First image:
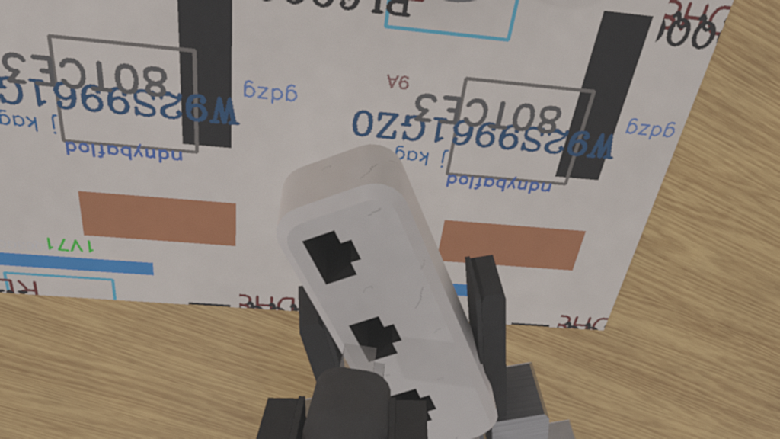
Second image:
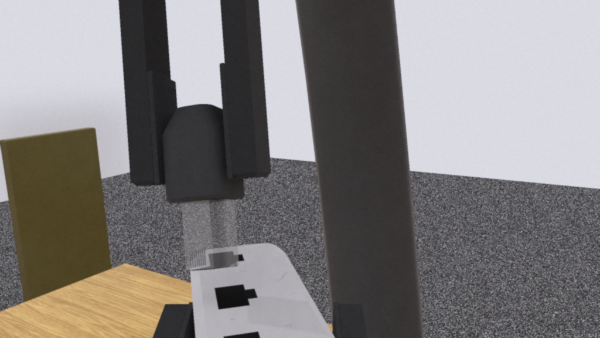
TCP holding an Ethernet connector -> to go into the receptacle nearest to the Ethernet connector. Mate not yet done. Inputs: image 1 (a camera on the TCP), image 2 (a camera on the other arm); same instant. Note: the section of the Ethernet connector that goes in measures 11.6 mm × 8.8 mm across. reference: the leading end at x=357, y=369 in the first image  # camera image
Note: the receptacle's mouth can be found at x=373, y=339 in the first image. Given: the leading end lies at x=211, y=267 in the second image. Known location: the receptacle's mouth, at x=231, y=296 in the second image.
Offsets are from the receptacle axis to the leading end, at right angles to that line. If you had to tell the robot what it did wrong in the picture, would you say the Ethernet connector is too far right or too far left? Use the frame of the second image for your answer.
I'd say it's too far left.
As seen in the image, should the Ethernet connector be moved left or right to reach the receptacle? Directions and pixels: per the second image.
Right
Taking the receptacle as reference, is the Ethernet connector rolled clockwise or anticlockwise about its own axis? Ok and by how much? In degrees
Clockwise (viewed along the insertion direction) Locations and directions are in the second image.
29 degrees clockwise
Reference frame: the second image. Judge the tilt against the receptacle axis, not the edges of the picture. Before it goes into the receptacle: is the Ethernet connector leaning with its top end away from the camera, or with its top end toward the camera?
away
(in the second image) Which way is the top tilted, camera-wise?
Away from the camera.
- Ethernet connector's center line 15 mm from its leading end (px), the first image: x=350, y=409
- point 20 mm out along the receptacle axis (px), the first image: x=376, y=411
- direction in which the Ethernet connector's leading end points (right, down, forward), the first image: [0.04, -0.29, 0.95]
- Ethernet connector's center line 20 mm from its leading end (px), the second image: x=205, y=178
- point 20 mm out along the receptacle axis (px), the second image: x=225, y=211
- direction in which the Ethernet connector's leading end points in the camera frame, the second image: [0.09, 0.99, -0.10]
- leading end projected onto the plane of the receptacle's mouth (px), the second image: x=214, y=298
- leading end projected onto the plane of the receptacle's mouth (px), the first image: x=356, y=344
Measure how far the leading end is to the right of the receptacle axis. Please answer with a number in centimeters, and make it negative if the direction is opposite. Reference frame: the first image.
-0.4
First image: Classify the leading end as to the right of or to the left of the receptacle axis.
left
